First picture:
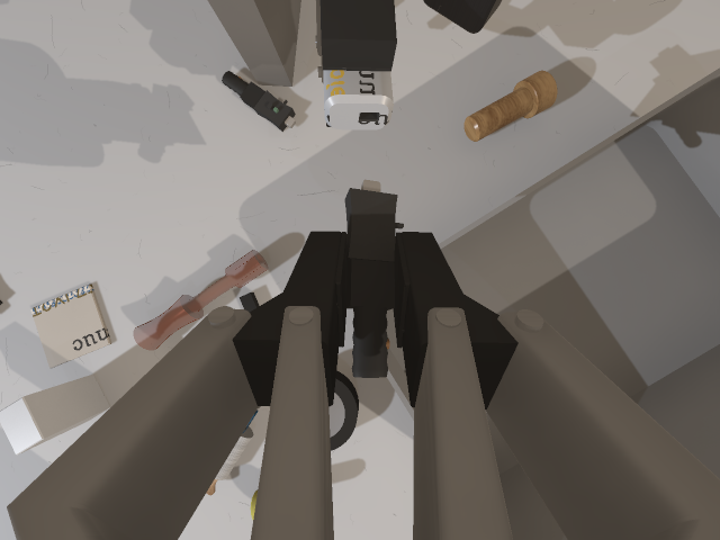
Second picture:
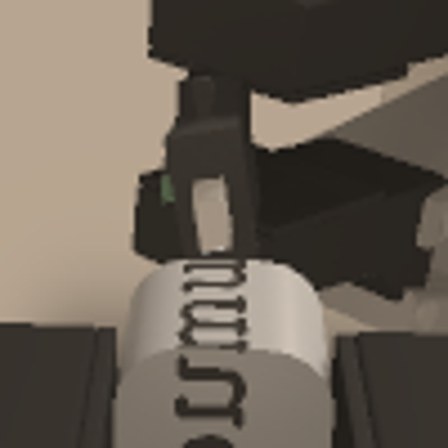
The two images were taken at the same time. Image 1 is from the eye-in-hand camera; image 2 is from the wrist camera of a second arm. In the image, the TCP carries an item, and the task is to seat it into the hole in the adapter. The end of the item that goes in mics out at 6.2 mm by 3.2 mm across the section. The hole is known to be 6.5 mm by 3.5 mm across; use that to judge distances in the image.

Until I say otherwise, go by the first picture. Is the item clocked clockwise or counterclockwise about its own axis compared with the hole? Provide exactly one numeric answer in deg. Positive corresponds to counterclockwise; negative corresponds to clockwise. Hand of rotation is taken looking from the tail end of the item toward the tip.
-11

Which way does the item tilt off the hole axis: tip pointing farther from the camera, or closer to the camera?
Farther

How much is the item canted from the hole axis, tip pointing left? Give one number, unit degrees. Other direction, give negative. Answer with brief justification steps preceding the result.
Tip at [370, 182]
50 mm back along its center line: [370, 332]
If it were straight, that would be at [379, 332]
The difference has a component of 9.4 px left
At about 3.34 px/mm, that's 9.4 / 3.34 = 2.8 mm
Its tail end leans asin(2.8 / 50) = 3° that way, so its tip points right
So: -3

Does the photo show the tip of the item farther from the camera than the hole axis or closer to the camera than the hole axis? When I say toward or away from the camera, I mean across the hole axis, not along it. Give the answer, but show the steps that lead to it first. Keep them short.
The first picture: tip at [370, 182], hole at [369, 117]
The second picture: tip at [211, 226], hole at [226, 339]
Let g be the gap along the axis, d the offset away from the first picture's camera, and s the offset to the right in the first picture
s ≈ -0.9 mm
In the first picture it looks 19.9 mm out along the axis: 0.76 g + 0.65 d = 19.9
In the second picture it looks -1.7 mm across the axis (right is positive): -0.99 d + 0.17 s = -1.7
Solving: g = 24.8 mm, d = 1.6 mm
So: Farther

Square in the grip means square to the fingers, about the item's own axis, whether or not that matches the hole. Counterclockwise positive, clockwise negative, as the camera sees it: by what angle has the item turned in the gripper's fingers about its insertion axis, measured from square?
-15°

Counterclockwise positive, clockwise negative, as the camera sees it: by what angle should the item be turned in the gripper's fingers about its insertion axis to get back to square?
15°
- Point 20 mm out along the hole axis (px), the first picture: [372, 167]
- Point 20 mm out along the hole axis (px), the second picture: [227, 240]
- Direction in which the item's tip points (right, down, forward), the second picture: [-0.06, 0.55, -0.83]
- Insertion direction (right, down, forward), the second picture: [-0.04, 0.60, -0.80]
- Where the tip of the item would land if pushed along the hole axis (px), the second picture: [206, 345]
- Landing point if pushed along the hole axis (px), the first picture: [367, 120]

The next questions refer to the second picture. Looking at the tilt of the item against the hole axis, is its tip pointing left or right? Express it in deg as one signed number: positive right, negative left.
-1

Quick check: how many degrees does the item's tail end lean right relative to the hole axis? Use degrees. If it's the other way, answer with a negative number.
1
